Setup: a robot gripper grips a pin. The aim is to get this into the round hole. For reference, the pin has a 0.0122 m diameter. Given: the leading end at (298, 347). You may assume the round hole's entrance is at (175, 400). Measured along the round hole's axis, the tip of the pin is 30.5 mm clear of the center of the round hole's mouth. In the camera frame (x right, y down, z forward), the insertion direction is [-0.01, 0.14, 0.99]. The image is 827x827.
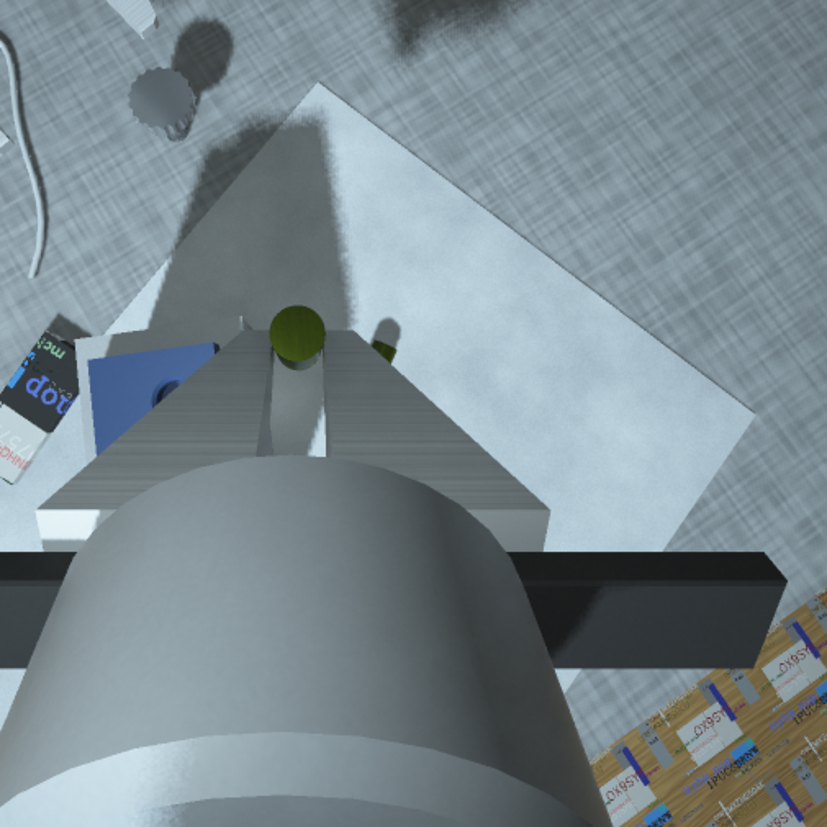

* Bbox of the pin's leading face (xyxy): [276, 325, 321, 370]
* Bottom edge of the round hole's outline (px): (175, 420)
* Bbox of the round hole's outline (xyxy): [155, 380, 195, 420]
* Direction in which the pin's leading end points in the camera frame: [0.00, 0.18, 0.98]
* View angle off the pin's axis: 5.2°
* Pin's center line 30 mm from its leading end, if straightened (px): (298, 340)
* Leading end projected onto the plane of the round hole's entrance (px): (298, 353)
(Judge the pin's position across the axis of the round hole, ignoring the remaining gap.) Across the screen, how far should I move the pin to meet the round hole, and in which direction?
38.4 mm to the left
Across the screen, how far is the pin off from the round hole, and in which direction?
38.4 mm to the right
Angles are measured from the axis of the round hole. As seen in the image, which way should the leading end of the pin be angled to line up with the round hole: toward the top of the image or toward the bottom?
top
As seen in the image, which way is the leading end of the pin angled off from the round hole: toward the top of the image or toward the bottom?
bottom
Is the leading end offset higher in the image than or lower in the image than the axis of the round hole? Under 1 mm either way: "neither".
Higher
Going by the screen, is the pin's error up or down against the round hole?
The error is up on the screen.
